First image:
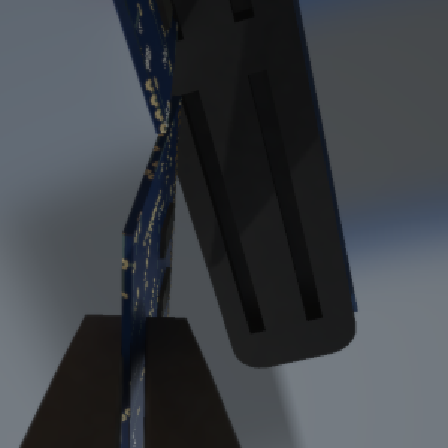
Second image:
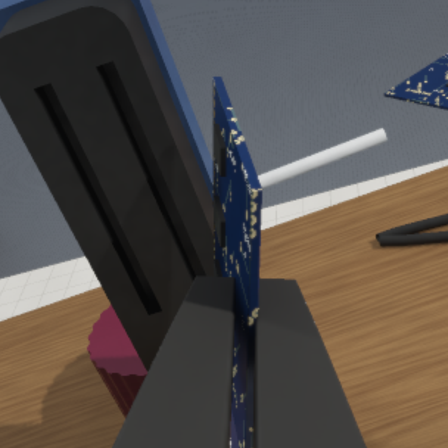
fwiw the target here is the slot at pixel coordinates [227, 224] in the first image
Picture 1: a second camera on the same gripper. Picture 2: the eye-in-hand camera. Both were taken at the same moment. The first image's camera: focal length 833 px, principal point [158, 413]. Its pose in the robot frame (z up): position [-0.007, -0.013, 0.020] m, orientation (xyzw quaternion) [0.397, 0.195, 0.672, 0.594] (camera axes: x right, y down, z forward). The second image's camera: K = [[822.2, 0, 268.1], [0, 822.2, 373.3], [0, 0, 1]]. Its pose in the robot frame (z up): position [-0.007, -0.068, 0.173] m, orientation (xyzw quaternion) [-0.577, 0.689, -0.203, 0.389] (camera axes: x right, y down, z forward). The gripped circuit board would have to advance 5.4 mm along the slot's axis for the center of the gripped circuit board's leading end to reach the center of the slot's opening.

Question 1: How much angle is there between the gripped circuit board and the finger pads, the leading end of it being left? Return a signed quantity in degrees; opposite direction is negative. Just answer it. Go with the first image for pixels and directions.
-9
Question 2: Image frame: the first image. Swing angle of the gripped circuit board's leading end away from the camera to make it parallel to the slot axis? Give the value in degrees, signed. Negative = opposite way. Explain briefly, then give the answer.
Leading end at [170, 229]
30 mm back along its center line: [146, 314]
If it were straight, that would be at [163, 312]
The difference has a component of 3.4 px away from the camera
At about 4.78 px/mm, that's 3.4 / 4.78 = 0.7 mm
Its rear end leans asin(0.7 / 30) = 1° that way, so its leading end points toward the camera
So: 1
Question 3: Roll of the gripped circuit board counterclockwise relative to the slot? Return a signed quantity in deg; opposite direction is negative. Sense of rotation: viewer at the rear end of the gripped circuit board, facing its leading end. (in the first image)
-20
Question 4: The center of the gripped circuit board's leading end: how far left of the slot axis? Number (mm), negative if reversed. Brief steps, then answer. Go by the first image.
Leading end at [170, 229], slot at [227, 224]
Gap along the axis ≈ 5.4 mm
Pushed straight in, it lands at [171, 216]
Its miss has a component of 56.2 px left
Scale that way ≈ 4.83 px/mm
Offset = 56.2 / 4.83 = 11.6 mm
So: 11.6
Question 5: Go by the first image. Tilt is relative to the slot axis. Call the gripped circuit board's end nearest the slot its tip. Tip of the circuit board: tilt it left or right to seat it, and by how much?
Left by 6°
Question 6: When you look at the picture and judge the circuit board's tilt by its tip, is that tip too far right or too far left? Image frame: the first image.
The tip is too far right.
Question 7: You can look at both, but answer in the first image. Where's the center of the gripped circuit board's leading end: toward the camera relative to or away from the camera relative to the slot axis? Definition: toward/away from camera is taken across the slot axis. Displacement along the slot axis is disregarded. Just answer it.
toward
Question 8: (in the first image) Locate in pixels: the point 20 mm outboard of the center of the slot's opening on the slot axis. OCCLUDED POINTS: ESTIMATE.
[228, 274]
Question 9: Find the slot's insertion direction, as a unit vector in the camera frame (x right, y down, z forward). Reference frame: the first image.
[0.05, -0.65, 0.76]
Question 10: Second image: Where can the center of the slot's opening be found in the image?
[161, 192]
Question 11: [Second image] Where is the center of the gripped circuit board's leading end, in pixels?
[217, 209]
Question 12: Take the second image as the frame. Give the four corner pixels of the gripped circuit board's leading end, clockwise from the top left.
[212, 80], [221, 80], [220, 315], [213, 316]
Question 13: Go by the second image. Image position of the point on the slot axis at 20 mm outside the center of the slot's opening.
[156, 240]
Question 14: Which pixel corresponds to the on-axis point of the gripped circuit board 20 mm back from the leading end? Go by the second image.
[229, 256]
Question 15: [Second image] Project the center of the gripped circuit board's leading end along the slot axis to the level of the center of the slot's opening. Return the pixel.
[216, 197]
